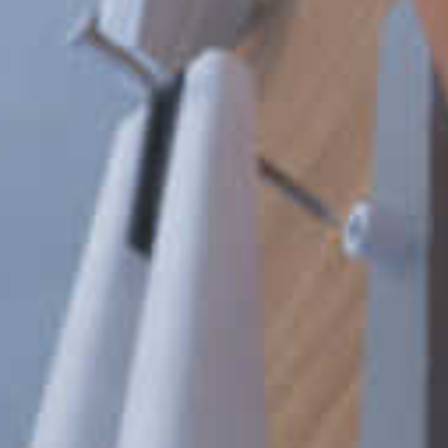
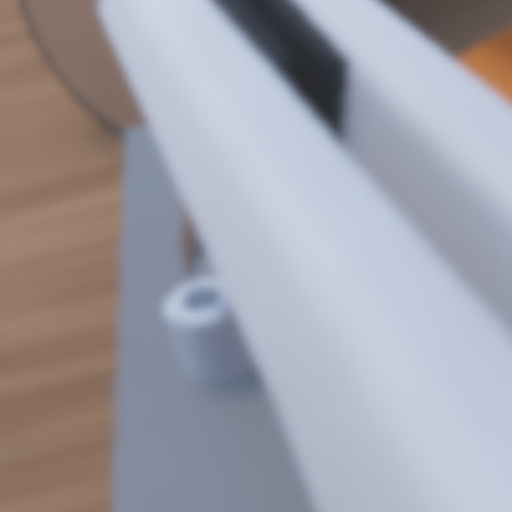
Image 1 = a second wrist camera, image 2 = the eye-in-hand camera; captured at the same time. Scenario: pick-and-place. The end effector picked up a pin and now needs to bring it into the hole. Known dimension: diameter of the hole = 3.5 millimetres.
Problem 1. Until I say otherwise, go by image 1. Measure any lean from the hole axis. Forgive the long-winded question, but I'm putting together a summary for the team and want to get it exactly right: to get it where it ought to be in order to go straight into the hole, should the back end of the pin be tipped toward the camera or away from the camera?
Away
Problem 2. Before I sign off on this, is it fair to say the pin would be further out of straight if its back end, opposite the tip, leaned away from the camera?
No
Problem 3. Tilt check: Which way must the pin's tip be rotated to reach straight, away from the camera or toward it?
The tip must be rotated 14.0° toward the camera.
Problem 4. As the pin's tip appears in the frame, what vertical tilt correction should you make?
Tip tilted up
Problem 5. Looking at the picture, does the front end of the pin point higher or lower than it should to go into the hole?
lower
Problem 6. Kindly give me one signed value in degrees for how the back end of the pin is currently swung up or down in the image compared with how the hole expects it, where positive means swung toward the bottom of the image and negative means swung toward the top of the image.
-17.1°
